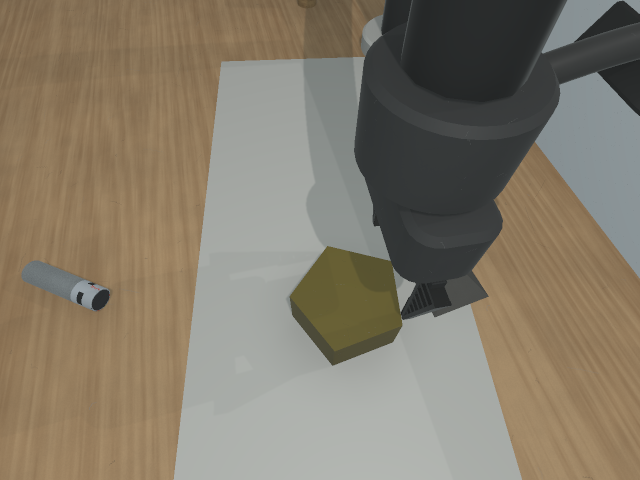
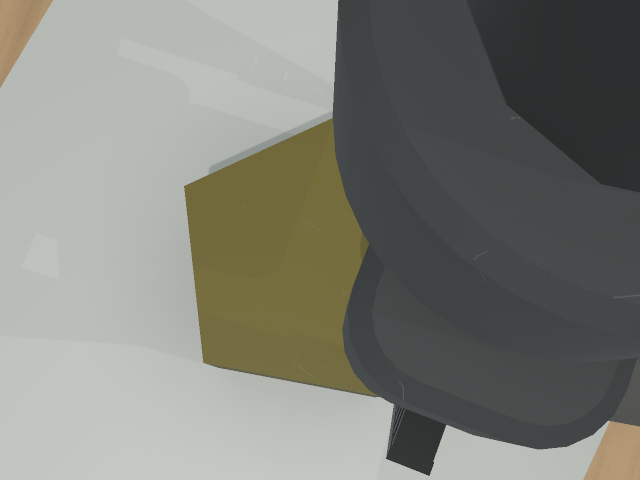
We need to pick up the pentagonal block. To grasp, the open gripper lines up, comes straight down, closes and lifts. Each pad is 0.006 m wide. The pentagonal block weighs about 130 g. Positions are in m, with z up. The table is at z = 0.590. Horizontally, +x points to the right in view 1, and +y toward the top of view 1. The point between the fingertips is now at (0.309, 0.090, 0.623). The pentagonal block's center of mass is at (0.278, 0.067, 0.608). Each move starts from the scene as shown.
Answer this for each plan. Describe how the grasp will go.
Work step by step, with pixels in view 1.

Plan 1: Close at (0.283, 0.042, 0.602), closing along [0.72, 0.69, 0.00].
Open fingertips: (318, 377) and (387, 308)
Their height above the table: 0.012 m
Way in: a finger hits the pentagonal block at (390, 292).
Answer: A finger hits the pentagonal block on the way in.

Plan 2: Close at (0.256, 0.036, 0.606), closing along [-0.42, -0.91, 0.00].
Open fingertips: (293, 398) and (337, 304)
Their height above the table: 0.016 m
Way in: a finger hits the pentagonal block at (335, 290).
Answer: A finger hits the pentagonal block on the way in.

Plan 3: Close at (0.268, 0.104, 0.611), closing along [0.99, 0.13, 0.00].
Open fingertips: (286, 262) and (377, 252)
Their height above the table: 0.021 m
Way in: clear.
The fingers overlap it by 0.016 m from their tips.
They meet a corner or a slope.
That's too steep for friction to hold.
Answer: It slips out as the fingers close.

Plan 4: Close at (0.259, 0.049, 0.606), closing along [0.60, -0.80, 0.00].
Open fingertips: (292, 291) and (353, 370)
Their height above the table: 0.016 m
Way in: clear.
The fingers overlap it by 0.021 m from their tips.
Width at the pads: 0.053 m
Once gripped, the pads press on it about 20° from head-on.
Weight: about 130 g
Center of mass: (347, 304), 0.026 m horizontally from the middle of where it's gripped
The pads can hold that.
Answer: It's held firmly, and lifts cleanly.

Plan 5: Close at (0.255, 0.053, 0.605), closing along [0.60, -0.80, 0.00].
Open fingertips: (286, 288) and (346, 365)
Their height above the table: 0.015 m
Way in: clear.
The fingers overlap it by 0.022 m from their tips.
Width at the pads: 0.052 m
Once gripped, the pads press on it about 20° from head-on.
Weight: about 130 g
Center of mass: (347, 304), 0.027 m horizontally from the middle of where it's gripped
The pads can hold that.
Answer: It's held firmly, and lifts cleanly.

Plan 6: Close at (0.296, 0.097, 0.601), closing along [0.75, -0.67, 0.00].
Open fingertips: (334, 246) and (406, 300)
Their height above the table: 0.011 m
Way in: clear.
The fingers overlap it by 0.026 m from their tips.
They only catch its edge, so the first finger pushes it aside.
Answer: A finger catches its edge, and pushes it aside.

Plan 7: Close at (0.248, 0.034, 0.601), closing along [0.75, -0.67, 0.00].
Open fingertips: (269, 319) and (344, 388)
Their height above the table: 0.011 m
Way in: clear.
Between the pads: nothing. They close 0.005 m to the side of it.
Answer: The fingers miss it, and close on air.

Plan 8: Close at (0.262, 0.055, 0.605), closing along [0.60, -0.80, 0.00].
Open fingertips: (297, 285) and (357, 362)
Their height above the table: 0.015 m
Way in: clear.
The fingers overlap it by 0.022 m from their tips.
Width at the pads: 0.057 m
Once gripped, the pads press on it about 20° from head-on.
Weight: about 130 g
Center of mass: (347, 304), 0.020 m horizontally from the middle of where it's gripped
The pads can hold that.
Answer: It's held firmly, and lifts cleanly.
